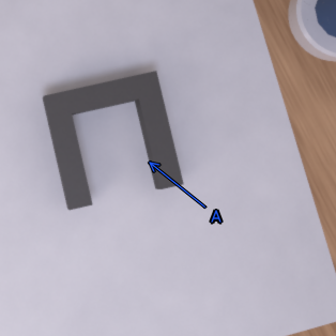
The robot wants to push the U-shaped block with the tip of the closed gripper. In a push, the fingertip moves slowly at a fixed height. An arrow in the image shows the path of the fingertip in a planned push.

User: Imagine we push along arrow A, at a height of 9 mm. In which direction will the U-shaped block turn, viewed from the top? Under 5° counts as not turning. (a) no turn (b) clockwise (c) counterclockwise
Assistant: a
